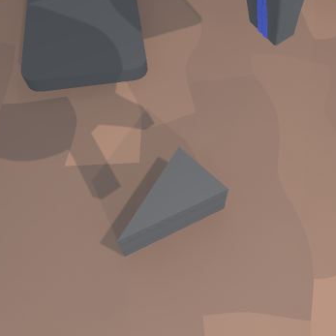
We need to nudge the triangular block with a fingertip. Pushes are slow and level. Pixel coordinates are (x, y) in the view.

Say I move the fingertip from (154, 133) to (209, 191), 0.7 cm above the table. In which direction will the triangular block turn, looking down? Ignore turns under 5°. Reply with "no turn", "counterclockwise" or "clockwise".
clockwise
